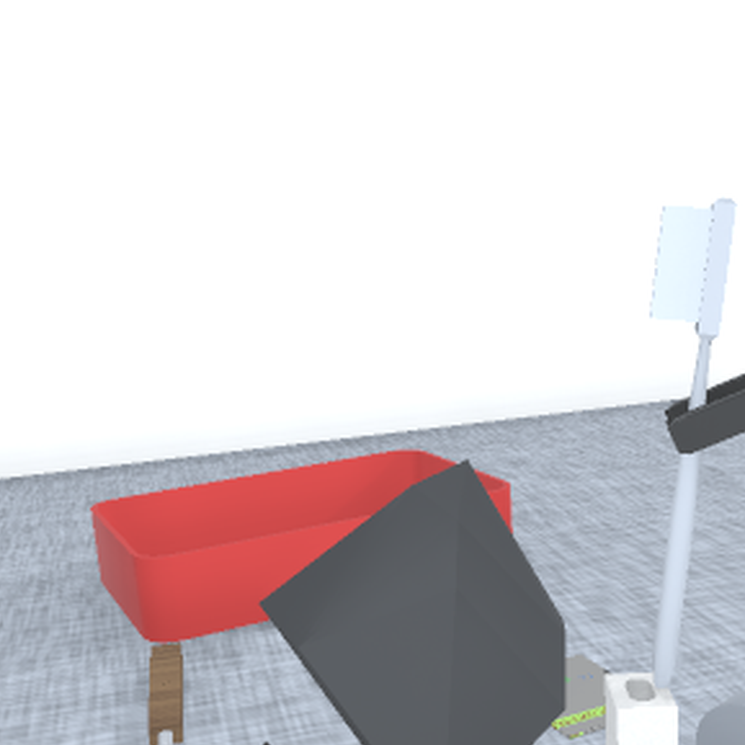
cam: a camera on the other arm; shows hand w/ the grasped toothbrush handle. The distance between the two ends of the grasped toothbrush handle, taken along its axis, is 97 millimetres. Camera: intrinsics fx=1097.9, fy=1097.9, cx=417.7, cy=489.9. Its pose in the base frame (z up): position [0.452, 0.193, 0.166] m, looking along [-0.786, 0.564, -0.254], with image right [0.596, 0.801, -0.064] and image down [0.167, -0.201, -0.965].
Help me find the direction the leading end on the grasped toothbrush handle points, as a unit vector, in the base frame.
[-0.05, -0.14, -0.99]
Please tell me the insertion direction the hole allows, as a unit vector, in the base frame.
[0.00, 0.00, -1.00]
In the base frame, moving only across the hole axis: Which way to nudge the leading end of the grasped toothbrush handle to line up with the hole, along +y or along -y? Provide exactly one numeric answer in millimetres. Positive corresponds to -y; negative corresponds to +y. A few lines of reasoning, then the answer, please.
Move right ≈ -4.2 mm, along [0.74, 0.67, 0.00]
Move to the far side ≈ -0.9 mm, along [-0.67, 0.74, 0.00]
y: -4.2 × 0.67 + -0.9 × 0.74 = -3.5 mm
Answer: 3.5
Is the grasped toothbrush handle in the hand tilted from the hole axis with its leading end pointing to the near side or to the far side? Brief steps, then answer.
If it were straight, the grasped toothbrush handle would be seen about 65° from end-on
It's seen about 70° from end-on
Its top leans 70 - 65 = 5° to the far side, so its leading end points to the near side
Answer: near side
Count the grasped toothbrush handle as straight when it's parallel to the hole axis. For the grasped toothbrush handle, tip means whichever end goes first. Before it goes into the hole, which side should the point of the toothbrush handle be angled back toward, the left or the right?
It should be angled back toward the right.
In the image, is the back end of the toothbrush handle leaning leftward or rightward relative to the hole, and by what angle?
Rightward, 7°
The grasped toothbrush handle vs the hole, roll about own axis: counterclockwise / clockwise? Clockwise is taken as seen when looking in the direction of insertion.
clockwise
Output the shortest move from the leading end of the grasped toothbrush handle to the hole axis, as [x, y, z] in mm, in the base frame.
[-2.5, -3.5, 0.0]
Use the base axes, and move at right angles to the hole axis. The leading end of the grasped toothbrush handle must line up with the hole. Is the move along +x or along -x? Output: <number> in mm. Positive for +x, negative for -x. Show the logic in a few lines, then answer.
Move right ≈ -4.2 mm, along [0.74, 0.67, 0.00]
Move to the far side ≈ -0.9 mm, along [-0.67, 0.74, 0.00]
x: -4.2 × 0.74 + -0.9 × -0.67 = -2.5 mm
Answer: -2.5
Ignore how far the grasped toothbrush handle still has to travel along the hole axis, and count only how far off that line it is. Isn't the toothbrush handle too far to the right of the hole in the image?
Yes
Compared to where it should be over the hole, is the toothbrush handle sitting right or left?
right
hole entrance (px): (640, 689)
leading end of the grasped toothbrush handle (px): (660, 683)
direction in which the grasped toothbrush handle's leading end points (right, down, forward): [-0.08, 0.97, 0.21]
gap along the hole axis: 1.1 mm
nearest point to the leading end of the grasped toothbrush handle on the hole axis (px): (639, 684)
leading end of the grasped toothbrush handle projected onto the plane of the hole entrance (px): (660, 688)
